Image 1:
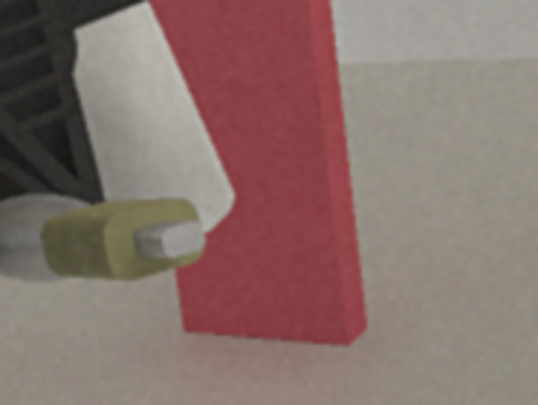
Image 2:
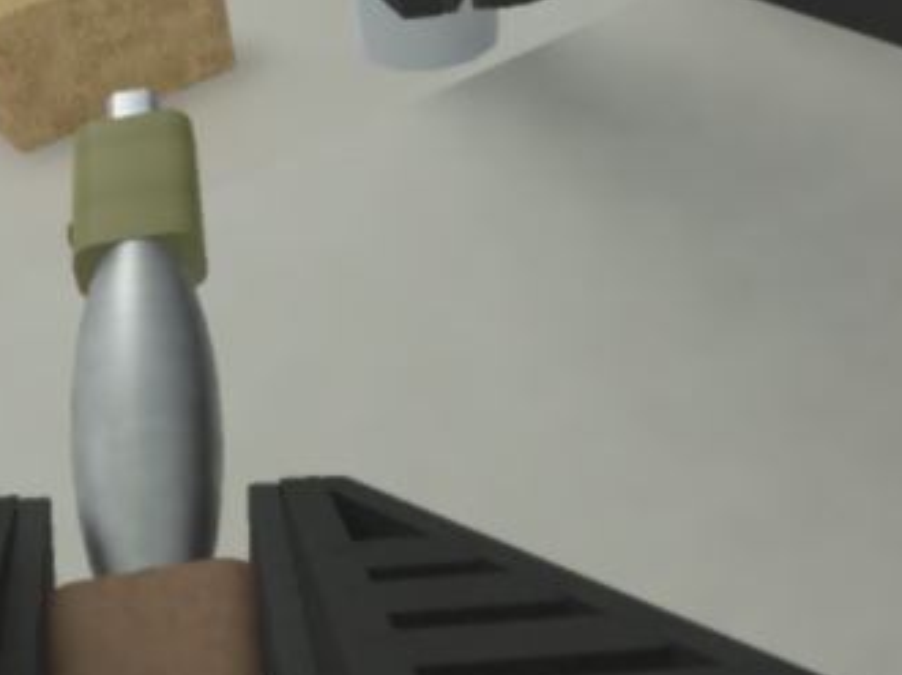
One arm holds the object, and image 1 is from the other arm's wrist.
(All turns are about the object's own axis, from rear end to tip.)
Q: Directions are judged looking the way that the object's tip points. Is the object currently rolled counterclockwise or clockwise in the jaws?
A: counterclockwise
